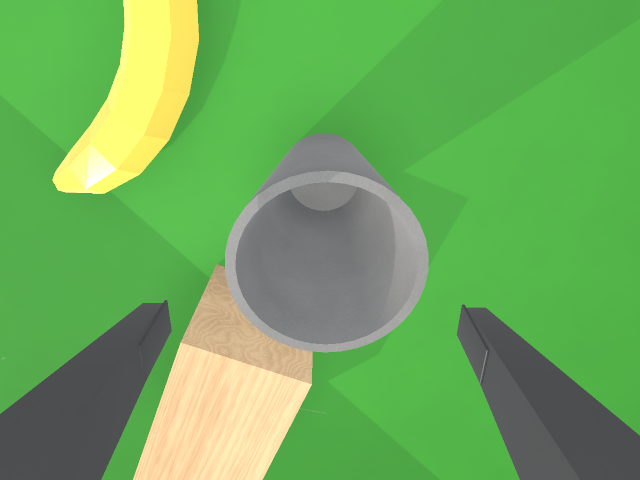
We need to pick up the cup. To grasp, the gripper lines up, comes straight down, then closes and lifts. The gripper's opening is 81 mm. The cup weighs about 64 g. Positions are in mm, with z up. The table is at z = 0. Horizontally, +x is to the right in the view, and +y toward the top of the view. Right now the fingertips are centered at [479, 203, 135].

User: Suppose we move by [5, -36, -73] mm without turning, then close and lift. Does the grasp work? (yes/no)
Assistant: no
